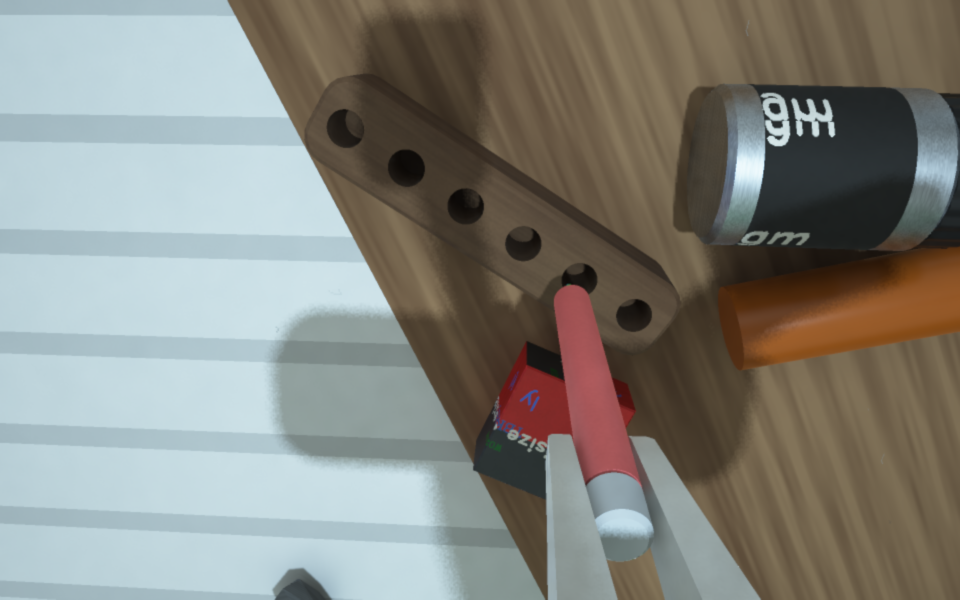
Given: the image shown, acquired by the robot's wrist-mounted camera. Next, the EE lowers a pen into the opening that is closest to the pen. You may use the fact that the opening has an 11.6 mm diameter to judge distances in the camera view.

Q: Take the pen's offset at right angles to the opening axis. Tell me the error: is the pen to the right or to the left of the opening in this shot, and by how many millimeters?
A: To the left, 3.8 millimeters
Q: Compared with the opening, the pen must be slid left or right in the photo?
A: Right
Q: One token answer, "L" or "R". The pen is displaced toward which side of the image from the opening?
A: L
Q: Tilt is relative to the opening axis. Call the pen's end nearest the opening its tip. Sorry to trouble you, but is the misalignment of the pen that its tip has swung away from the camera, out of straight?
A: No
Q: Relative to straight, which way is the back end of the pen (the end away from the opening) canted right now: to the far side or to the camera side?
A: Far side
